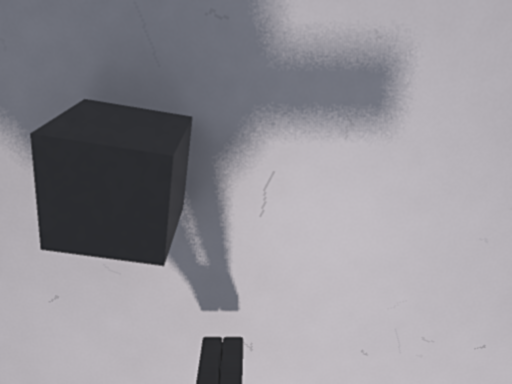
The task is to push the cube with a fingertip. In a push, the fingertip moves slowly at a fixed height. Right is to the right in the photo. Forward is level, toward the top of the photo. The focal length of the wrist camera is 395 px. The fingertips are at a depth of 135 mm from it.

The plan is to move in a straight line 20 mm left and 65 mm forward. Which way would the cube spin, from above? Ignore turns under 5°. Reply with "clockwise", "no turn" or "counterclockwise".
counterclockwise

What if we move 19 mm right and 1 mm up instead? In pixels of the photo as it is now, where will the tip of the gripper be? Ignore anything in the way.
(278, 346)

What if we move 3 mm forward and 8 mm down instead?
(224, 319)
